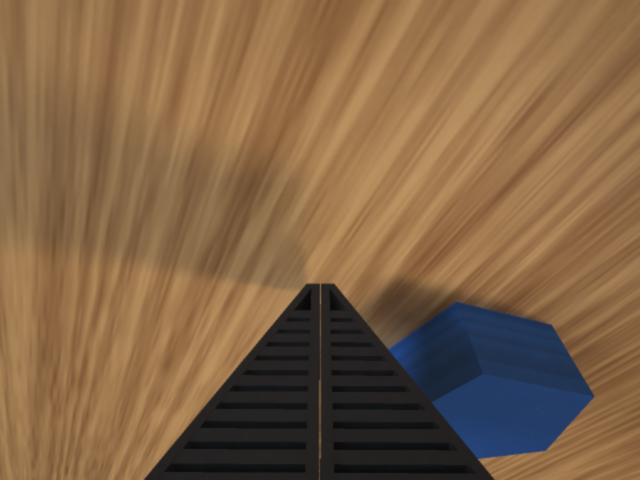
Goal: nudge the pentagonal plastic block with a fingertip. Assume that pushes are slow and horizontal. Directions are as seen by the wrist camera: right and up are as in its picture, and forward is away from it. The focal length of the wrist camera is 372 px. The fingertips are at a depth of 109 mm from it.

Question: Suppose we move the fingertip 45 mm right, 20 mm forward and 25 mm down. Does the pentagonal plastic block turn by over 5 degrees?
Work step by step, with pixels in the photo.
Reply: The push goes from [320, 303] to [450, 366].
In the photo, it goes mostly right.
The center of mass is at [474, 388]. Projected to the push's height, it's at [471, 379].
The push's line passes through the center of mass.
Pushing right, through the center of mass, slides it with almost no turn.
Answer: No.
